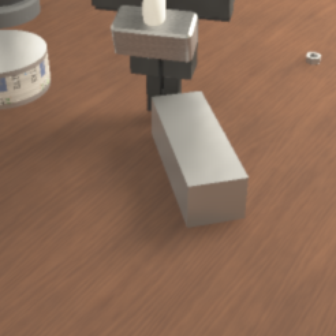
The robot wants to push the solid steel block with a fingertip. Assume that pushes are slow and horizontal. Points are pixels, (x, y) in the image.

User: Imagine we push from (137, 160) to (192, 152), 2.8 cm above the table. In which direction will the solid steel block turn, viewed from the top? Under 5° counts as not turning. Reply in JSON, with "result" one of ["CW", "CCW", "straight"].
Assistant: {"result": "CCW"}
